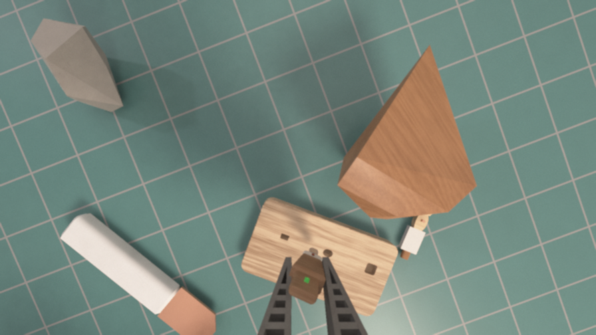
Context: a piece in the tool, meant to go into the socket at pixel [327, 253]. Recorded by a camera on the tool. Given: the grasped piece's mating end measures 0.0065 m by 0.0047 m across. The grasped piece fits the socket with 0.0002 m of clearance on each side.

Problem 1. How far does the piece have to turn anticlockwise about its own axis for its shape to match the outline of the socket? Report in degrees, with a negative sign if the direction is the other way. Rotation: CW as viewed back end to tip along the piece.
-2
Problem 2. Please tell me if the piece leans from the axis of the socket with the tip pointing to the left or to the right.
Right
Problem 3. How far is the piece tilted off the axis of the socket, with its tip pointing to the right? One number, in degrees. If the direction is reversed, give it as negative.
9
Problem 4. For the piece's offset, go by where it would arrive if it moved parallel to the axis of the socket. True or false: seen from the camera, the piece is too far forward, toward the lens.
True
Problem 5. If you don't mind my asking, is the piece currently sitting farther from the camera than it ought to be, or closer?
closer
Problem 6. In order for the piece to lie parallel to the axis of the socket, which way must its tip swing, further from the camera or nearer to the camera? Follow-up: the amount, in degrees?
6° nearer
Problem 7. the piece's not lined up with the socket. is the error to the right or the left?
to the left
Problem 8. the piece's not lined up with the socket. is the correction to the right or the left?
to the right
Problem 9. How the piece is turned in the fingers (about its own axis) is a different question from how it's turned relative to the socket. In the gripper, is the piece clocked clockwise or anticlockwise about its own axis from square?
Clockwise
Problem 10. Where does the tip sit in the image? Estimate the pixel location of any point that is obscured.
(313, 251)
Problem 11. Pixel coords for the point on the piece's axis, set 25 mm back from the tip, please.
(309, 267)
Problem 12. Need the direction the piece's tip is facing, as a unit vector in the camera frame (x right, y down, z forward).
[0.18, 0.02, 0.98]
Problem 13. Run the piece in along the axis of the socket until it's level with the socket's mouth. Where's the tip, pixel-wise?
(312, 247)
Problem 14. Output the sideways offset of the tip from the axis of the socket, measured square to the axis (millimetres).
11
